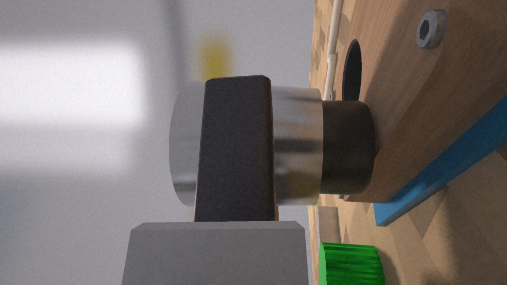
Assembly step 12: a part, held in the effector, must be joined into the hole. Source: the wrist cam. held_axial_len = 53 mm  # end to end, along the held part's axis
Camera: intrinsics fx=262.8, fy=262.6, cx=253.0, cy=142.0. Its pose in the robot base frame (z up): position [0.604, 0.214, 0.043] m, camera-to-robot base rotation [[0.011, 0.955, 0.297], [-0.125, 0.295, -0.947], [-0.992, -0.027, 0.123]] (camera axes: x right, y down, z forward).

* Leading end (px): (360, 148)
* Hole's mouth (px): (350, 82)
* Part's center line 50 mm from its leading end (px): (204, 143)
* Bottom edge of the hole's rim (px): (348, 120)
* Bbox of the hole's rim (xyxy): [342, 41, 361, 120]
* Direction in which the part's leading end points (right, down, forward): [0.99, 0.03, -0.12]
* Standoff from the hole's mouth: 1.4 mm
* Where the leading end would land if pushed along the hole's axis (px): (364, 148)

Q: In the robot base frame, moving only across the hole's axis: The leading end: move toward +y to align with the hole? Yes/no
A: No

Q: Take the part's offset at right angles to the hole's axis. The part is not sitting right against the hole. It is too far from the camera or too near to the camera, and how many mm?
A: Too near to the camera, by 24.7 mm.

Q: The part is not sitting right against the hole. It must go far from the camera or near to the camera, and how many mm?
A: Far from the camera, by 24.7 mm.

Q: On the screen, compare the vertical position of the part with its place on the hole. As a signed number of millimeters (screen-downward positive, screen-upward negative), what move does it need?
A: -22.7 mm

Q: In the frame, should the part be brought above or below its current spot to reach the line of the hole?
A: Above

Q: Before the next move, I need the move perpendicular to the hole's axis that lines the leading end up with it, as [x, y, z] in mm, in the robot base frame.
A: [-18.0, -28.4, 0.0]

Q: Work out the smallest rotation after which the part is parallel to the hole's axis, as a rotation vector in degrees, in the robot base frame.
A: [0, 0, 0]
